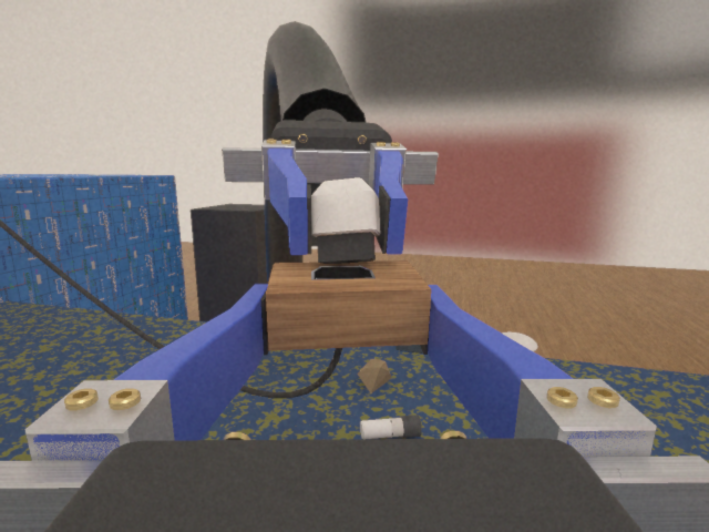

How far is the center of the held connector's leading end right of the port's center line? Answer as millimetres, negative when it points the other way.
2.4
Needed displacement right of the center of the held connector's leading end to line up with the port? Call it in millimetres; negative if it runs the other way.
-2.4
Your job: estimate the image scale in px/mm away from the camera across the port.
0.8
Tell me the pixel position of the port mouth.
[342, 272]
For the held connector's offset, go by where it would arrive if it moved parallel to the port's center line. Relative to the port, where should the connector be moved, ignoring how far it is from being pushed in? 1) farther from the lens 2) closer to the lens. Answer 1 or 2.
2
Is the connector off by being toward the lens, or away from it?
Away from the lens, 3.3 mm.
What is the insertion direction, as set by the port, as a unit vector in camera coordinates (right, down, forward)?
[-0.01, 0.95, 0.30]
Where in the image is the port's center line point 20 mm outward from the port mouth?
[342, 220]
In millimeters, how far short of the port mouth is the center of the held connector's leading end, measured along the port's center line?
3.2 mm
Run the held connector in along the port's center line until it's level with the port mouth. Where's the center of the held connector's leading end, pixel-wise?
[348, 269]
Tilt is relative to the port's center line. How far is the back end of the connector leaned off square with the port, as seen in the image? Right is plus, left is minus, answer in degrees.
-3.4°
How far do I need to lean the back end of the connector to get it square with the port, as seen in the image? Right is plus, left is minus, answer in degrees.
3.4°
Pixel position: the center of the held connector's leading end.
[348, 261]
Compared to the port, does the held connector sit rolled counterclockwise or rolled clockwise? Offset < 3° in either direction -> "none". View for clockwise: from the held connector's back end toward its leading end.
Clockwise
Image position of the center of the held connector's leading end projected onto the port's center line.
[342, 264]
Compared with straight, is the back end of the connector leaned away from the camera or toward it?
Away from the camera
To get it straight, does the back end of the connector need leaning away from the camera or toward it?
Toward the camera
